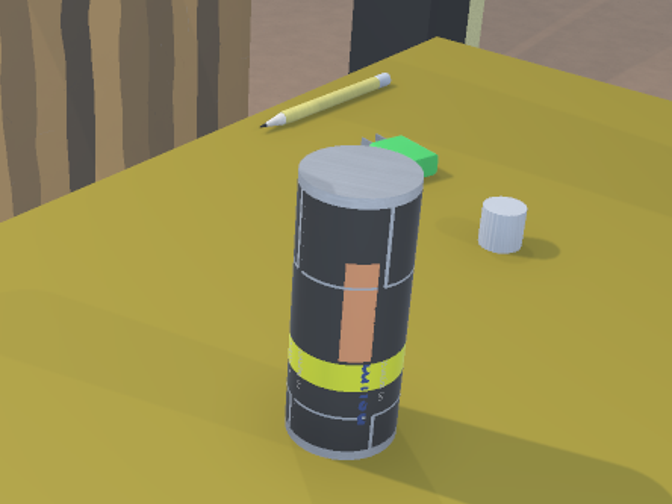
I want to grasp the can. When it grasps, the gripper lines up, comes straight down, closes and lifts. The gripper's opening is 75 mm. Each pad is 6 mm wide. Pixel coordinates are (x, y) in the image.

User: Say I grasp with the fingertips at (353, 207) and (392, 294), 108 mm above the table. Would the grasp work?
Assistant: No.
